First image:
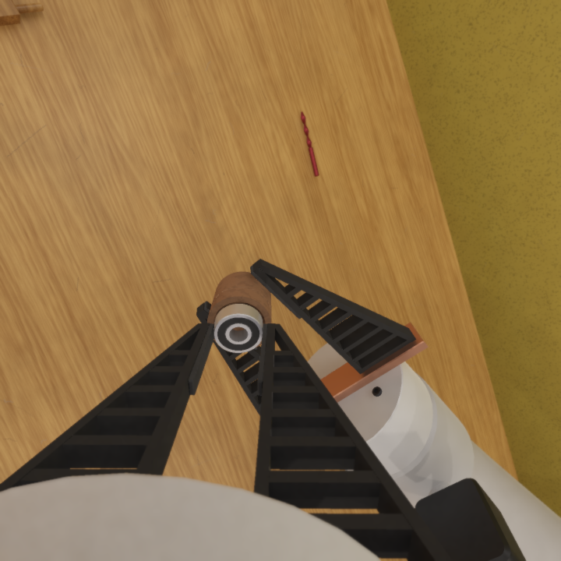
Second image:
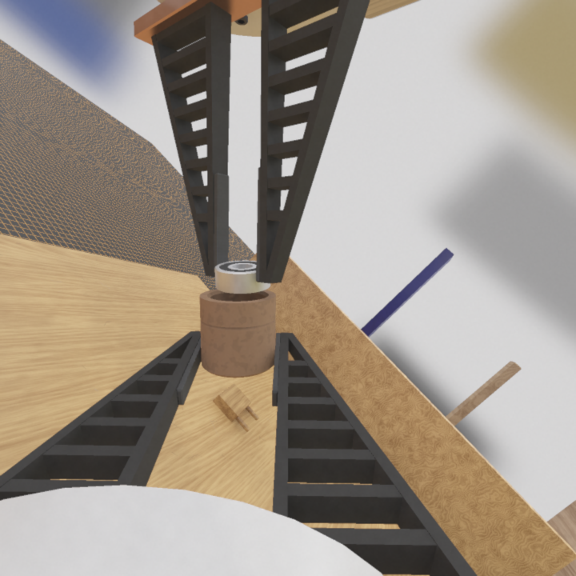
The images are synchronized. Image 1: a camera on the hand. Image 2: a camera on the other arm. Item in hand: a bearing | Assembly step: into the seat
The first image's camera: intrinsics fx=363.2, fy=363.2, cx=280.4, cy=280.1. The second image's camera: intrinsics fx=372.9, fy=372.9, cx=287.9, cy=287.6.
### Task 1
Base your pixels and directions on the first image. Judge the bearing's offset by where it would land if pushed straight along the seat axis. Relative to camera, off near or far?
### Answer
Near
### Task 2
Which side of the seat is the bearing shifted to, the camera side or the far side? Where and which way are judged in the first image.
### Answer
The camera side, 2 mm.
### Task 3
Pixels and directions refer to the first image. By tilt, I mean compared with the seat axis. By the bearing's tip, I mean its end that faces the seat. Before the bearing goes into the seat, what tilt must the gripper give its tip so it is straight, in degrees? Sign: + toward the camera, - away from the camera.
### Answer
-5°
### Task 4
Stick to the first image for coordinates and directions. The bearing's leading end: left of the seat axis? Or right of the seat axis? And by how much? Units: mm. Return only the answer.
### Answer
0 mm
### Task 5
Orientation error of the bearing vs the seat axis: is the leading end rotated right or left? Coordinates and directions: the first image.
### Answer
Left
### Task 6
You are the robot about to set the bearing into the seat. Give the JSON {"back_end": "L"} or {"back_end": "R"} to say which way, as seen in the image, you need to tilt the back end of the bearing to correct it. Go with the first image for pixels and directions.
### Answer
{"back_end": "L"}
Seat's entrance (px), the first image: (239, 324)
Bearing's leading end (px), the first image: (238, 323)
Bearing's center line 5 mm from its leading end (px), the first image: (238, 331)
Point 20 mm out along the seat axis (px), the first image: (235, 356)
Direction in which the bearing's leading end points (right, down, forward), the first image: [-0.08, -0.50, 0.86]
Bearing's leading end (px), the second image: (243, 285)
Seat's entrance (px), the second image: (238, 294)
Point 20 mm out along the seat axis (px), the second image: (237, 233)
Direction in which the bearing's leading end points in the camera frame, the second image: [0.00, 0.96, 0.29]
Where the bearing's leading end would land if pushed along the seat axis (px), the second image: (243, 293)
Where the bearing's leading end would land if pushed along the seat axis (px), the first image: (239, 319)
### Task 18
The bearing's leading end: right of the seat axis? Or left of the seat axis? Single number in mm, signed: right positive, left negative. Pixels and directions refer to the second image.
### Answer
2
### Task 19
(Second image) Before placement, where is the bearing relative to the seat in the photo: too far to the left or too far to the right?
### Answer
It's too far to the right.
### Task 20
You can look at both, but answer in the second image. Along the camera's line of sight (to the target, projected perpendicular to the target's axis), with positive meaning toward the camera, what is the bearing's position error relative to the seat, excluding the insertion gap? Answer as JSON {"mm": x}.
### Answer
{"mm": -1}
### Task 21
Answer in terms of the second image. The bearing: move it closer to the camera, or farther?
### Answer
Closer
